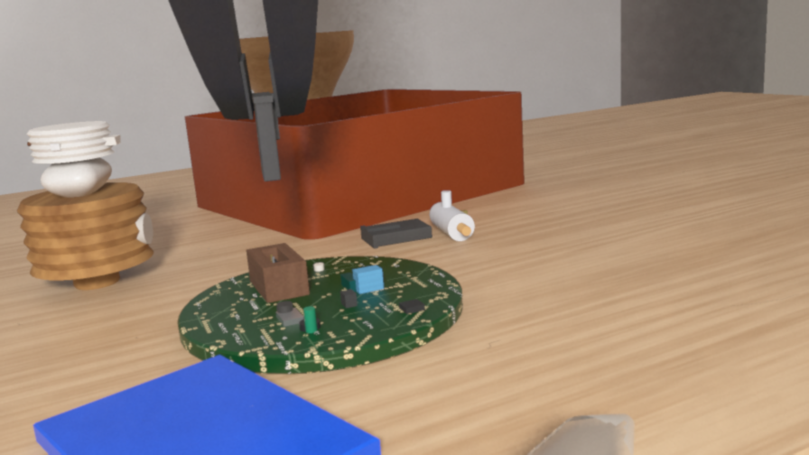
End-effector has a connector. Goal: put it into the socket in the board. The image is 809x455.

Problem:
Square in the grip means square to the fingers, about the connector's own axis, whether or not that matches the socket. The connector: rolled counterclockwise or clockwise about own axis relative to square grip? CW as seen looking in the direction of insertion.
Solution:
counterclockwise
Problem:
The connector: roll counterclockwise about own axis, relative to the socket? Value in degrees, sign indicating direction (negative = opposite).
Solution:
-10
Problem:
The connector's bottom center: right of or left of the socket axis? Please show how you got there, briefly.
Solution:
Bottom at (271, 176), socket at (274, 254)
Gap along the axis ≈ 27.4 mm
Pushed straight in, it lands at (280, 253)
Its miss has a component of 5.8 px right
Scale that way ≈ 2.92 px/mm
Offset = 5.8 / 2.92 = 2.0 mm
Answer: right
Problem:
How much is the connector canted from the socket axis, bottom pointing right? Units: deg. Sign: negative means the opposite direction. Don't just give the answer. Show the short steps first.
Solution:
Bottom at (271, 176)
20 mm back along its center line: (264, 117)
If it were straight, that would be at (264, 117)
The difference has a component of 0.0 px left
At about 3.05 px/mm, that's 0.0 / 3.05 = 0.0 mm
Its tail end leans asin(0.0 / 20) = 0° that way
Answer: 0
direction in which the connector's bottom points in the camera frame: [0.07, 0.97, 0.25]
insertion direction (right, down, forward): [0.07, 0.97, 0.25]
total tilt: 0 degrees
